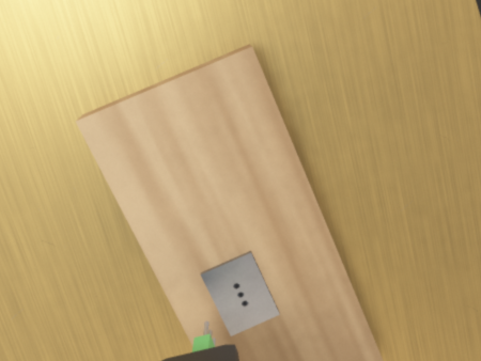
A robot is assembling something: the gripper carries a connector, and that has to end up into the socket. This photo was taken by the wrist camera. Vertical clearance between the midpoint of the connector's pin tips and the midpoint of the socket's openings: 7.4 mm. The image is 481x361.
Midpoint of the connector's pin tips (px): x=210, y=331
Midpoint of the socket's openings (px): x=240, y=295
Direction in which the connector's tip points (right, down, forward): [-0.04, -0.39, 0.92]
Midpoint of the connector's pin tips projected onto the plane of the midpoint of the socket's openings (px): x=209, y=314
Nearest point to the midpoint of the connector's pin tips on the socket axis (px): x=243, y=311
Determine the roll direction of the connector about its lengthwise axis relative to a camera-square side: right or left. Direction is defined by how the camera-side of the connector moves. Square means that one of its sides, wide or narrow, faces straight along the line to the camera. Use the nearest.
Left
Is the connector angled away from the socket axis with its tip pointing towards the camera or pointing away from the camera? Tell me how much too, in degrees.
Towards, 10.2 degrees
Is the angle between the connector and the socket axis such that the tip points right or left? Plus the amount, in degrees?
Right, 5.8 degrees
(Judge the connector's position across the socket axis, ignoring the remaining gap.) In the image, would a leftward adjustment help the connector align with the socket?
No
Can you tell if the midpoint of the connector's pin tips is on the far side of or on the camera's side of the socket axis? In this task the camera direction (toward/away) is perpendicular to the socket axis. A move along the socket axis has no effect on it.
Far side
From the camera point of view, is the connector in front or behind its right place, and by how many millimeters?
Behind, 4 mm
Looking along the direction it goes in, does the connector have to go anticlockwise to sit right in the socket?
Yes
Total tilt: 11.7 degrees
